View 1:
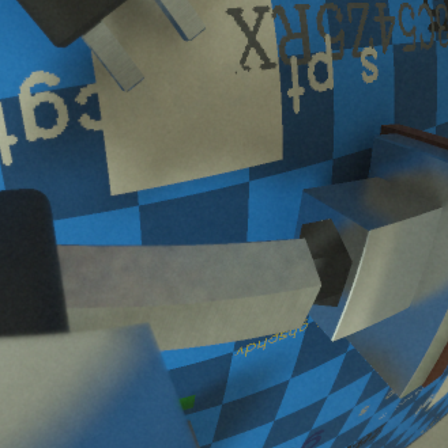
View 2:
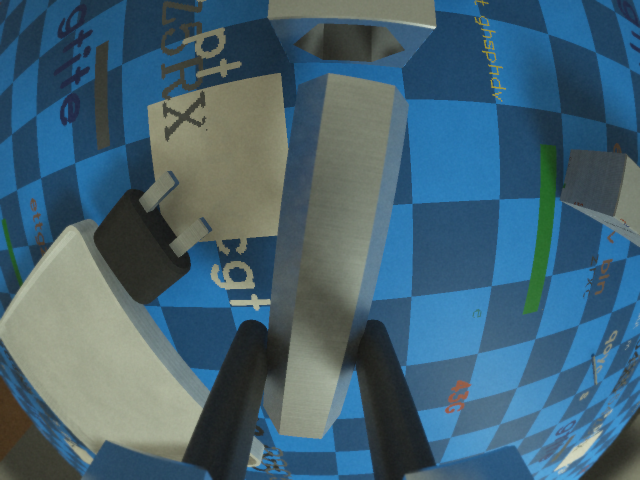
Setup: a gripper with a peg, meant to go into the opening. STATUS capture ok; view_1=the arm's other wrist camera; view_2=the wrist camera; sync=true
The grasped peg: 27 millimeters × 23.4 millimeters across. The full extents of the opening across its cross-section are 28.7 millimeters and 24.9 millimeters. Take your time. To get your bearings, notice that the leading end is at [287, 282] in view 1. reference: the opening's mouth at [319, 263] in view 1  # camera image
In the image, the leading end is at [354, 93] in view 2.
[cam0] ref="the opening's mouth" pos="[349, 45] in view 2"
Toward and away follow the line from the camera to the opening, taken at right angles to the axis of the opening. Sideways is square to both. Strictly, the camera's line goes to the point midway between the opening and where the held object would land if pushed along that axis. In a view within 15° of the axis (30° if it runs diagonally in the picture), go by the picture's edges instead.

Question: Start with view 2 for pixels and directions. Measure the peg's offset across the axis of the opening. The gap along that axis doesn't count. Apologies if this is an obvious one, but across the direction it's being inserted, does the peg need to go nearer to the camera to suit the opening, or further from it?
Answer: further
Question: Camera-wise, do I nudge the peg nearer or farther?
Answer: farther
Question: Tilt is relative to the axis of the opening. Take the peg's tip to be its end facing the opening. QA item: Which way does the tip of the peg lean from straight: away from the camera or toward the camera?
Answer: The tip leans 3° away from the camera.
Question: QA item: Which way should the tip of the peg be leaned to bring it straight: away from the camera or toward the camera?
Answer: The tip should be leaned 3° toward the camera.
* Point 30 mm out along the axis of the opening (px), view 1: [234, 283]
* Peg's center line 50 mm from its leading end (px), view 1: [114, 296]
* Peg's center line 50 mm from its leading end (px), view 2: [323, 289]
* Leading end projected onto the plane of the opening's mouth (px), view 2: [355, 41]
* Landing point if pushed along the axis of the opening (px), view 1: [324, 272]
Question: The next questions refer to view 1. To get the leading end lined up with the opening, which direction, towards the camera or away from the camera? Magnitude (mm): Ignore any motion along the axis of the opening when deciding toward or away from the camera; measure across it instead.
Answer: Away, 1.5 mm
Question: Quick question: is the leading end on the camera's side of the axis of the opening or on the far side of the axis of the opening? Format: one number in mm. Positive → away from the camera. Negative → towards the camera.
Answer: -1.5
